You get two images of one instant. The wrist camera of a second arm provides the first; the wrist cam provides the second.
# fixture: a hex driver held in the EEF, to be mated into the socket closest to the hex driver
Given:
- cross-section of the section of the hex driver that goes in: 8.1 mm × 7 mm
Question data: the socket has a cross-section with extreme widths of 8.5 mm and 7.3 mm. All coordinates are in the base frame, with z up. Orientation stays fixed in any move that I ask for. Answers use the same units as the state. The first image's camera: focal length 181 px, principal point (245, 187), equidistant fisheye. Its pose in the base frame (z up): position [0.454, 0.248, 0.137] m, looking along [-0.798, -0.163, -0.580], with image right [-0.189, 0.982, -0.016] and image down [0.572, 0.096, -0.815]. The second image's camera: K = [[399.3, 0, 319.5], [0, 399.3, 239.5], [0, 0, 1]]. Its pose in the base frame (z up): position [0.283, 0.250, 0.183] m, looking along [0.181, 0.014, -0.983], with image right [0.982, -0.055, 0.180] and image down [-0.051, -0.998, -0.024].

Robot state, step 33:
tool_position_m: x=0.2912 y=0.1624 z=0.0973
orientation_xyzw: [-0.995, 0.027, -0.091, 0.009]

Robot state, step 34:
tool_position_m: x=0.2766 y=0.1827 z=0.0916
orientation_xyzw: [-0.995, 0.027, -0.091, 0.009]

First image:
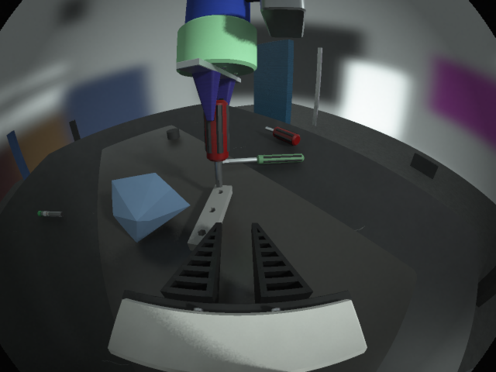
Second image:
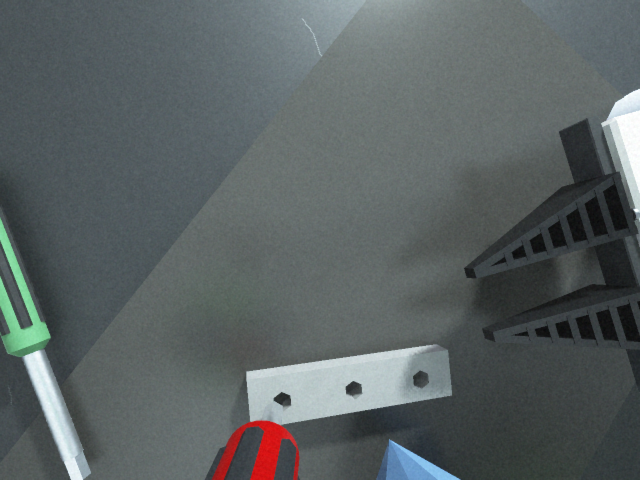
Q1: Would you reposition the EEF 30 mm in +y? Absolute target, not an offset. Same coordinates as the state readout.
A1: x=0.2766 y=0.2127 z=0.0916
